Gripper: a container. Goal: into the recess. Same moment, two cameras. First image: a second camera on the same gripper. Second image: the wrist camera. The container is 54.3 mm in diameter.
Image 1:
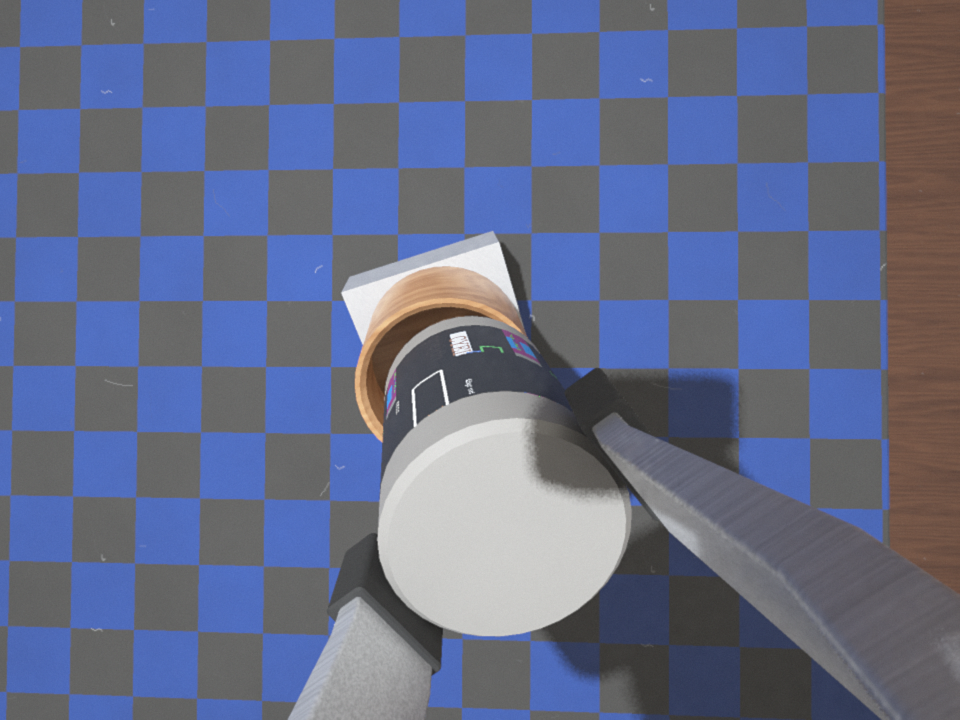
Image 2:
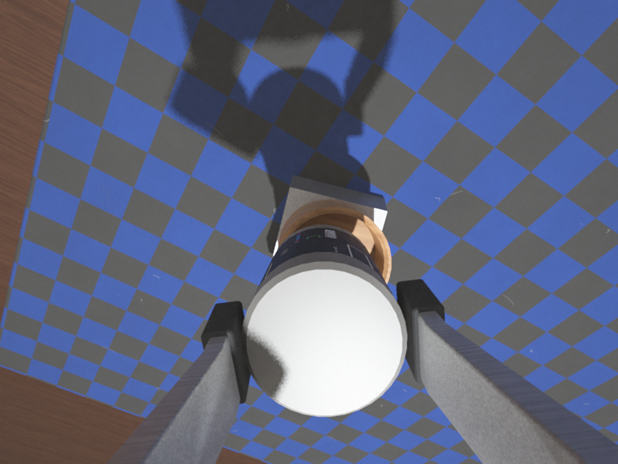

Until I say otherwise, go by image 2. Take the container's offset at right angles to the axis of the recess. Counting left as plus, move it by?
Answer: -7.8 mm
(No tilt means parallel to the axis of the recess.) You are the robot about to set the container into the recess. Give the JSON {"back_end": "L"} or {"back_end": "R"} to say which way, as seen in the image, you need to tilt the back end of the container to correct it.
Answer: {"back_end": "R"}
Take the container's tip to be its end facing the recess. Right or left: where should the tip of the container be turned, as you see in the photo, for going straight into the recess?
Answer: left
